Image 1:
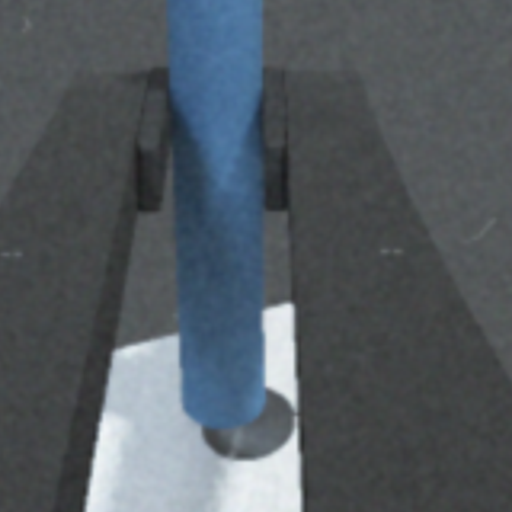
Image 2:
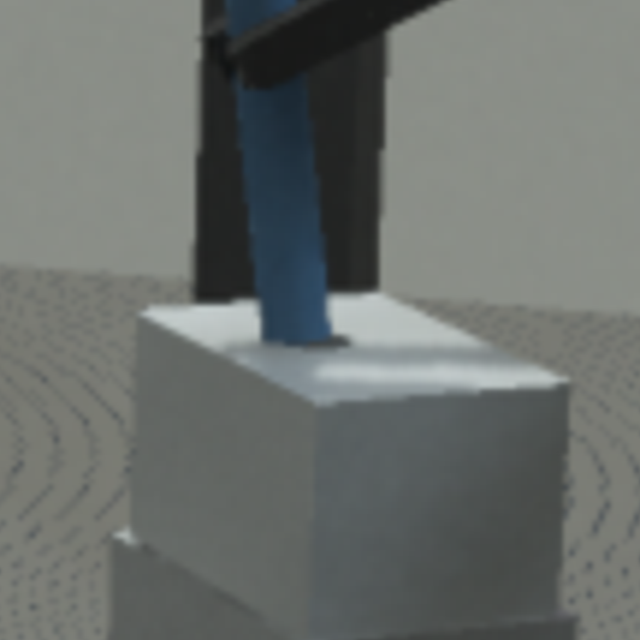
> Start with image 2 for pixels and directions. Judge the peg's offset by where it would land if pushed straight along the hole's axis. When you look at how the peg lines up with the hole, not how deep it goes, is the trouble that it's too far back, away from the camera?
No

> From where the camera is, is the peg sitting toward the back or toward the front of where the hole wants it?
front

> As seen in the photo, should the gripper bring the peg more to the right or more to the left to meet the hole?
It should bring it more to the right.

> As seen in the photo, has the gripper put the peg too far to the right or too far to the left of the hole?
It has put it too far to the left.

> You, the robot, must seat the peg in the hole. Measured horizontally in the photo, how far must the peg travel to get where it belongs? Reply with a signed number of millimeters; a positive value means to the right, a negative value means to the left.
+1.4 mm

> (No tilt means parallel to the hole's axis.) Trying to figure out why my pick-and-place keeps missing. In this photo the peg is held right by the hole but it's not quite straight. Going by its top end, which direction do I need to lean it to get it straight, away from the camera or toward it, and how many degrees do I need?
Toward the camera, 3.7°

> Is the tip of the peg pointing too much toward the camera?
Yes

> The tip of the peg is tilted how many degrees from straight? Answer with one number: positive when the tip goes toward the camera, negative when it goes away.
+3.7°

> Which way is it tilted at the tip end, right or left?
right

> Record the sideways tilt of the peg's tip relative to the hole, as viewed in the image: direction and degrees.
Right, 8.0°

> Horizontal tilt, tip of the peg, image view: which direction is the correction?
Left
